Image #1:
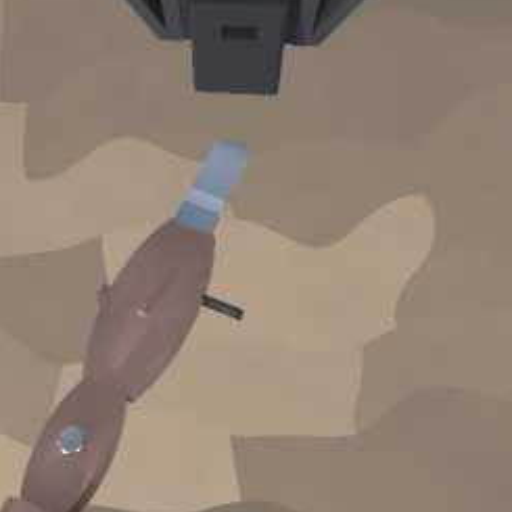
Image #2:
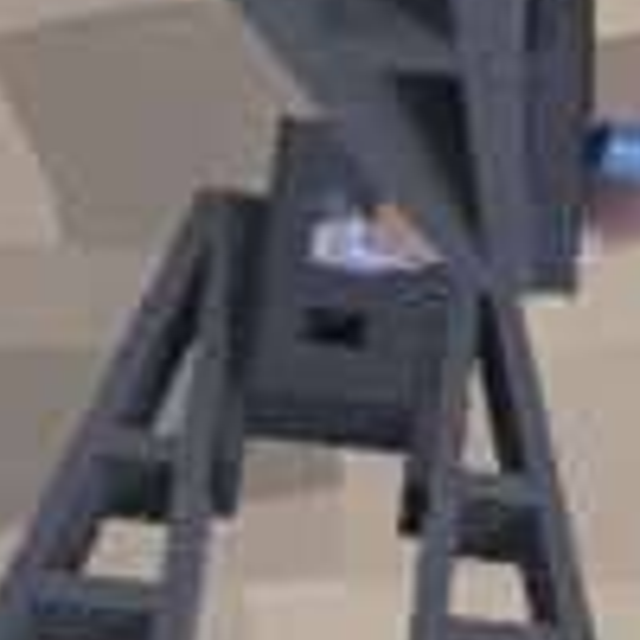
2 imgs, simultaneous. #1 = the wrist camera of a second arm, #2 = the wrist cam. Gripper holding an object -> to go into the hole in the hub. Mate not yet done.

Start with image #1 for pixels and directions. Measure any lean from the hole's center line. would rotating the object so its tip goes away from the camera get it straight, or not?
no
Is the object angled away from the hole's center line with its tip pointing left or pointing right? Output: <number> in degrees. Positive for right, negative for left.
19.7
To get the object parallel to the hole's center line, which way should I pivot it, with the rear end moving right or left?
right
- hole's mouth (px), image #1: [239, 32]
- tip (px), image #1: [234, 148]
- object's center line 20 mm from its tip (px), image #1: [171, 268]
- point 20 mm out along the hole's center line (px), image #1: [233, 155]
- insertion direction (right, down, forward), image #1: [0.06, -0.87, 0.48]
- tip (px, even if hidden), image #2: [338, 249]
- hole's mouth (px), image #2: [335, 327]
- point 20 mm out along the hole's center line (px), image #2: [340, 245]
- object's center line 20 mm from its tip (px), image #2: [436, 229]
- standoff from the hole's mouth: 19.0 mm
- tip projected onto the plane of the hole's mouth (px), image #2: [334, 327]
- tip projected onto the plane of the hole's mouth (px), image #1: [239, 32]
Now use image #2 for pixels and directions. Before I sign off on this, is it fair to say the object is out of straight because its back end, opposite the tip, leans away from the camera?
No
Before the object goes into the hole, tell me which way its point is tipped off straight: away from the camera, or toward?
Away
